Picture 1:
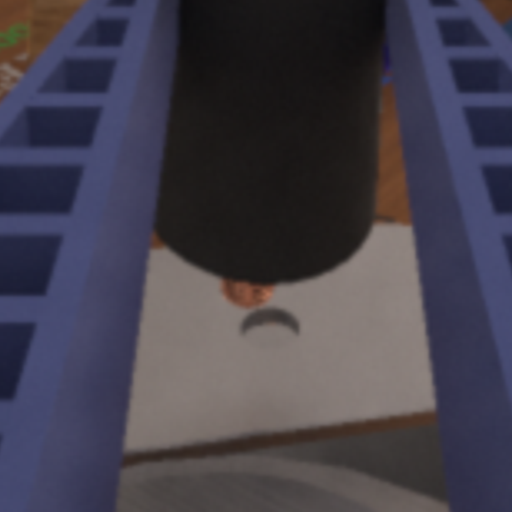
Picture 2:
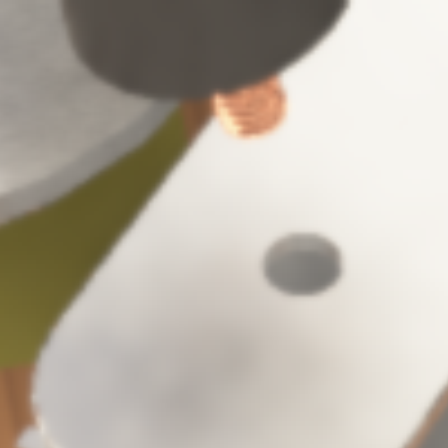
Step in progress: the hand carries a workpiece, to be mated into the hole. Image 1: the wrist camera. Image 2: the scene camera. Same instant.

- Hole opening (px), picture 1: (270, 328)
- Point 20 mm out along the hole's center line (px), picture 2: (297, 140)
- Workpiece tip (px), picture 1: (246, 287)
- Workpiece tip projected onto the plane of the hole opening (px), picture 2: (260, 207)
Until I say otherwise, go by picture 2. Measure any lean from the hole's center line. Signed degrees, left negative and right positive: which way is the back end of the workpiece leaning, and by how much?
-11°
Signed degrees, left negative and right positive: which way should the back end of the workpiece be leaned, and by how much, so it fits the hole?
+11°
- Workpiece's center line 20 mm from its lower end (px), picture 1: (259, 186)
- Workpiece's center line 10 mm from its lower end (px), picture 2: (232, 48)
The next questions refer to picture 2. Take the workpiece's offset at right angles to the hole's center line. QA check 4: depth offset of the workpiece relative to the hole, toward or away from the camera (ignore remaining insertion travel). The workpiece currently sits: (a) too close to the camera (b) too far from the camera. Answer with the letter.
b
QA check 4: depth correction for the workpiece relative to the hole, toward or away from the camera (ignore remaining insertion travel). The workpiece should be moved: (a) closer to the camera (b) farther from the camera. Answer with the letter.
a
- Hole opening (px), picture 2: (303, 264)
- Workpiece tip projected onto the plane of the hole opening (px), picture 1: (248, 370)
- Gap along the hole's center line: 15.1 mm
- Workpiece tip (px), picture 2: (254, 114)
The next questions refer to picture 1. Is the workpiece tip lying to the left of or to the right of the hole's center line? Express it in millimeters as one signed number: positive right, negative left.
-3.4
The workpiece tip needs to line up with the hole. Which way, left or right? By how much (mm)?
3.4 mm right
